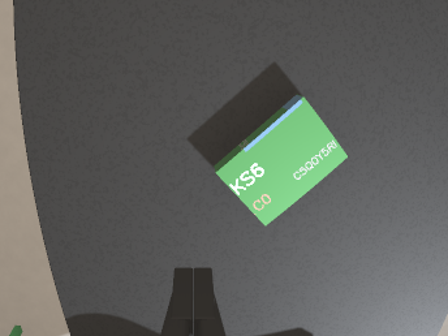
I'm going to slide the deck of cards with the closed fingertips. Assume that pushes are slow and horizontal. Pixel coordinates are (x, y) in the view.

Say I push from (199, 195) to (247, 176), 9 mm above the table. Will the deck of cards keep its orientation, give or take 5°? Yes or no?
Yes
